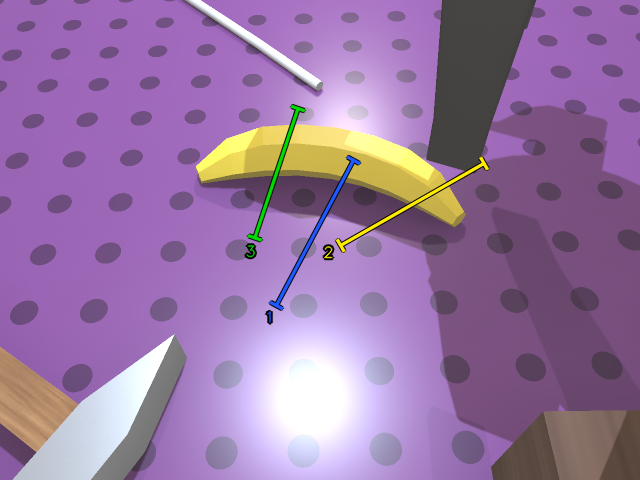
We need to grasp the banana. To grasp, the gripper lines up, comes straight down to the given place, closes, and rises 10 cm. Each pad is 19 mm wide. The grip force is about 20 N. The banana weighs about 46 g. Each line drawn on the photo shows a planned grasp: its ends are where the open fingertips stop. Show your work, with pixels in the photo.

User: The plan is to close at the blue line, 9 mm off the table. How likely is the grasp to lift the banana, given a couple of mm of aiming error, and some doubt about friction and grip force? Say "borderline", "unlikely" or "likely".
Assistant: Open fingertips: (276, 305) and (353, 160)
Way in: a finger hits the banana at (336, 134).
Answer: unlikely
